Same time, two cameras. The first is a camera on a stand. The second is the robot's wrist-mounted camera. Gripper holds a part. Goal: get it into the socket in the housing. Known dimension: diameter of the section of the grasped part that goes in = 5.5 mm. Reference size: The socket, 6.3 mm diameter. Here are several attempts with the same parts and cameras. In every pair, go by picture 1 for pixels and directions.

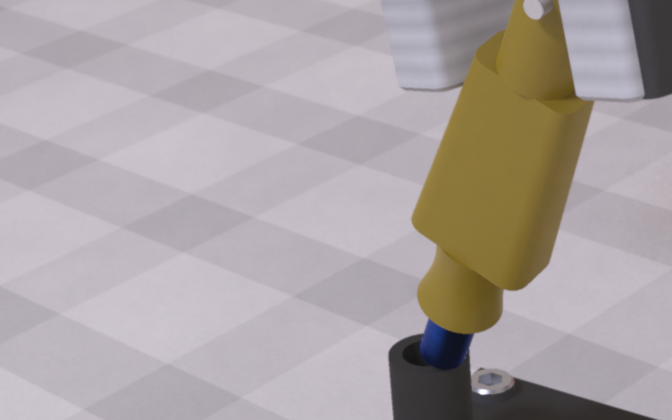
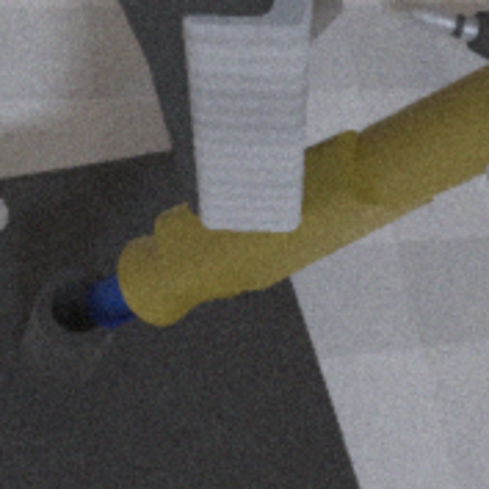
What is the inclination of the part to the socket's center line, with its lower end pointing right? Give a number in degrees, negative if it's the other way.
-14

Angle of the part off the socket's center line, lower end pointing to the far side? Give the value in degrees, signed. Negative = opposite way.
+21

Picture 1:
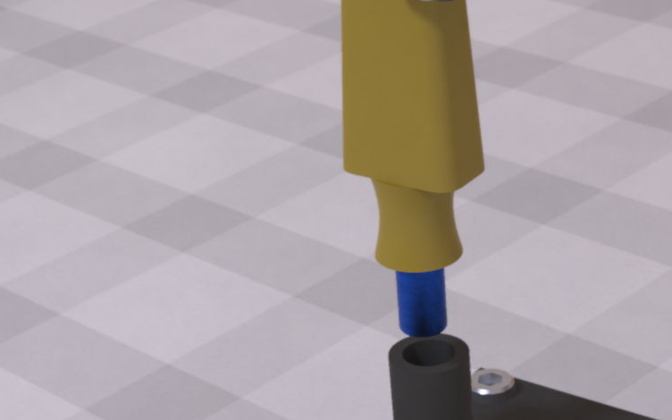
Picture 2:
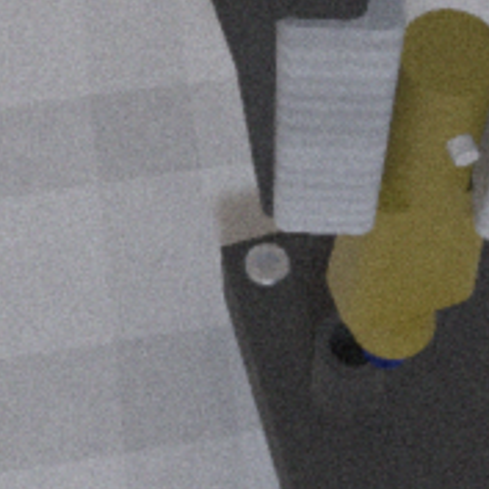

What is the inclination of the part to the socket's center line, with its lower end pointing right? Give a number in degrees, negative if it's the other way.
0

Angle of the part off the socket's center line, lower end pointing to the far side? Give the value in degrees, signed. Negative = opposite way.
0

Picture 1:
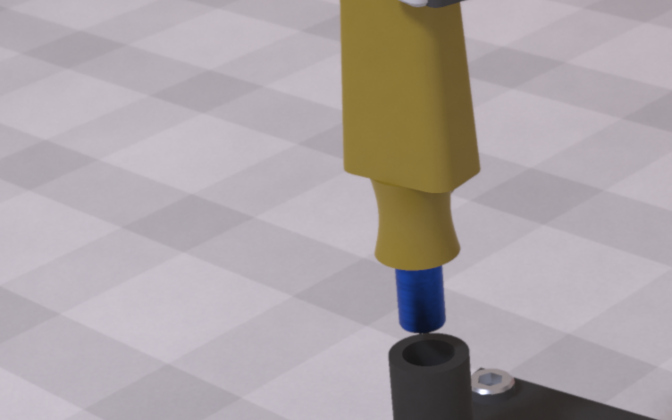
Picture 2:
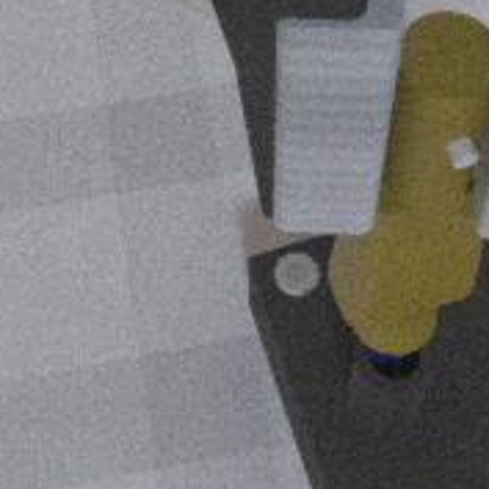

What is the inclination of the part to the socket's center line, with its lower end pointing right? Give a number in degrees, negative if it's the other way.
0

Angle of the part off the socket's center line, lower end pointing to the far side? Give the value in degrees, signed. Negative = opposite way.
0

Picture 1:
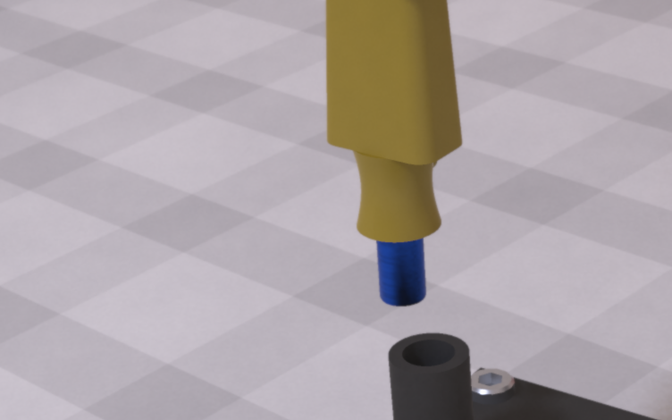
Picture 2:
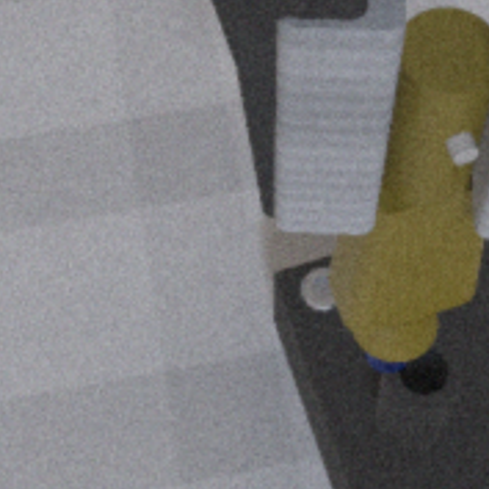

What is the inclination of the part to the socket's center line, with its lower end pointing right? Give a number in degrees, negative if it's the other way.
-1

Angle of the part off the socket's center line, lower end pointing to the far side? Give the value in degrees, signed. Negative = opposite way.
-1

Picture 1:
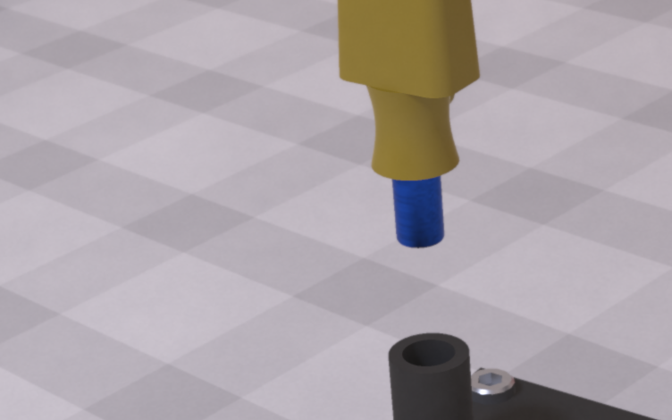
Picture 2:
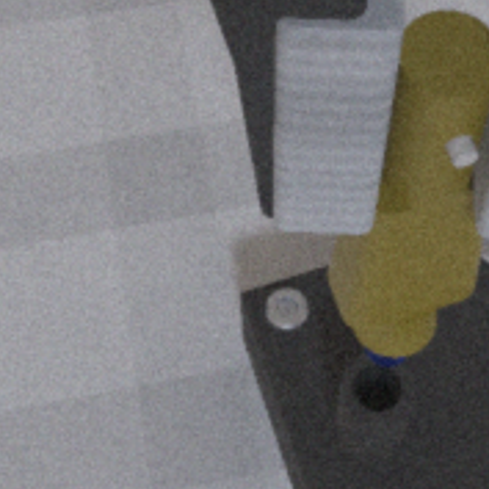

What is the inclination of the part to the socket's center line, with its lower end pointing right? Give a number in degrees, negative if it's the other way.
0

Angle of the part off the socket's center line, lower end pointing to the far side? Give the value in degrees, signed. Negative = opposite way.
0

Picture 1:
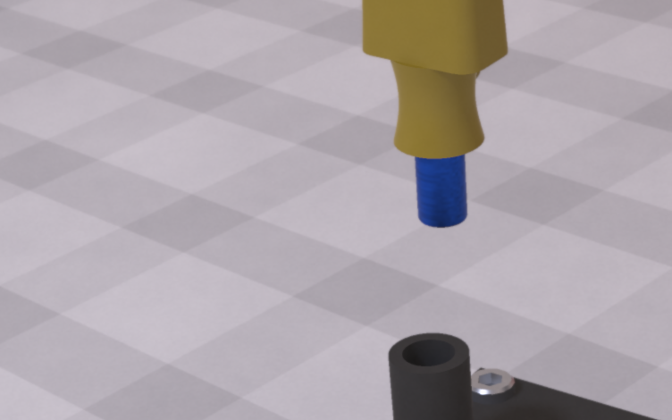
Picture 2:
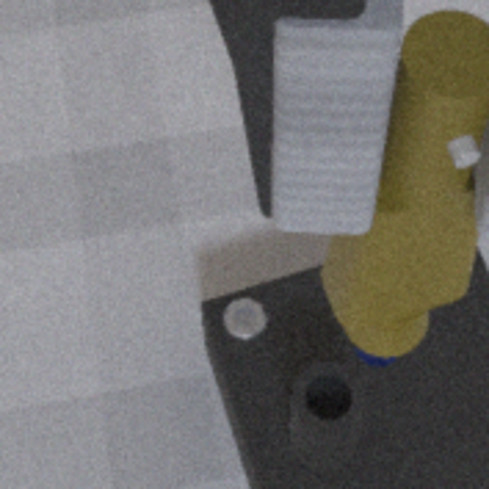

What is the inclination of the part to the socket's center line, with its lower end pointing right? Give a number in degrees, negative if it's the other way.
-1

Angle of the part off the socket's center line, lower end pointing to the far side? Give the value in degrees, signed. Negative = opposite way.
+1
